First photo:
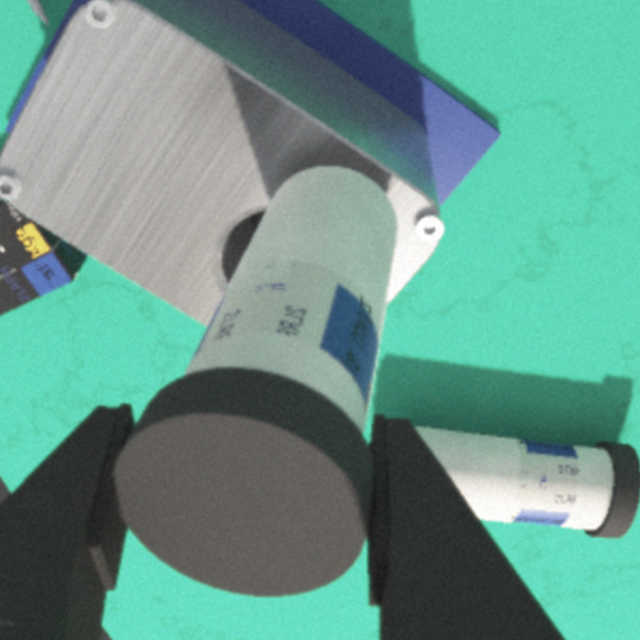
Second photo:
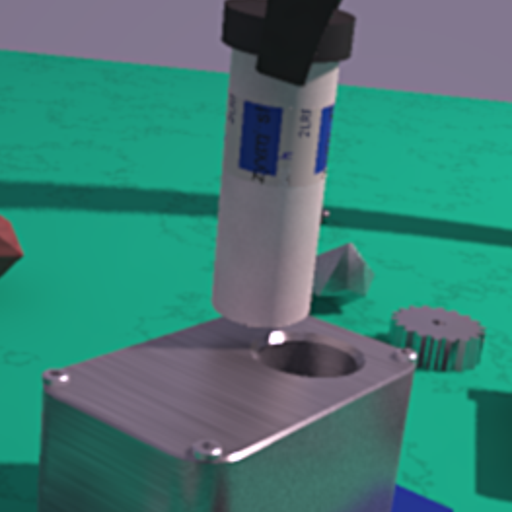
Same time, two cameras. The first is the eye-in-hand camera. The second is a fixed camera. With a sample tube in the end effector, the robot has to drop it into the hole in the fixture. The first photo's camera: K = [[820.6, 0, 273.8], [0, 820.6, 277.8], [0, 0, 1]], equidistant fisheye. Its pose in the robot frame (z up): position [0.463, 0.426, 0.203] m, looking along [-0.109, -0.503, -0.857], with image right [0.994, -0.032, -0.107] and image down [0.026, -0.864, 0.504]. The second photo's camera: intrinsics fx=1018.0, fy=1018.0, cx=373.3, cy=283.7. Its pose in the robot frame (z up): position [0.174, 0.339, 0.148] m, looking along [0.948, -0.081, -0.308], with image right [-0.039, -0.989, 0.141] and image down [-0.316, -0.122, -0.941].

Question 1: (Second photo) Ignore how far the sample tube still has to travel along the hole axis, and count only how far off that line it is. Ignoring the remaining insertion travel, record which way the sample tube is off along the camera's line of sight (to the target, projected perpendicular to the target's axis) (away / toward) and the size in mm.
Away, 12.4 mm
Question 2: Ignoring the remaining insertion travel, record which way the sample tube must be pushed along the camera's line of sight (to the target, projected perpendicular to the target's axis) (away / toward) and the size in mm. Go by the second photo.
Toward, 12.4 mm
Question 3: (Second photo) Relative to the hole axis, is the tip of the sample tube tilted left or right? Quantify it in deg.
0.5° right
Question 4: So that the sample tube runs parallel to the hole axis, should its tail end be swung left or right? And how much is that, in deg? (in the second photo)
0.5° right
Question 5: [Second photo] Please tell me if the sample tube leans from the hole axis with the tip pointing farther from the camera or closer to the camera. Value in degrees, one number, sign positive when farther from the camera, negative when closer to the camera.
5.6
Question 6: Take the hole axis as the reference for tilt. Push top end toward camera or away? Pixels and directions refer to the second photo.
away
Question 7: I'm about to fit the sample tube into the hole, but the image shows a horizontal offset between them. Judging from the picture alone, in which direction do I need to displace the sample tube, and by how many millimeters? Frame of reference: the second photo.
Right, 15.3 mm.
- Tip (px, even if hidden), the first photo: (332, 225)
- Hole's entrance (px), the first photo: (281, 268)
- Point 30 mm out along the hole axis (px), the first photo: (266, 341)
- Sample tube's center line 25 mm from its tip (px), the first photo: (314, 283)
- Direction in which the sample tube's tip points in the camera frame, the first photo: [0.20, -0.49, 0.85]
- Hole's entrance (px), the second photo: (308, 353)
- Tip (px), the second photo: (260, 307)
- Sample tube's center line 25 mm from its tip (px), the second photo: (268, 228)
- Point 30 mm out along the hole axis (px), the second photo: (321, 253)
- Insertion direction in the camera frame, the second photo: [-0.14, 0.94, 0.31]
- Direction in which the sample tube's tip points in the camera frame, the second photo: [-0.14, 0.91, 0.40]
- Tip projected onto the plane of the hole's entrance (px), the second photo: (257, 331)
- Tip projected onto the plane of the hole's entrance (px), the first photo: (334, 210)
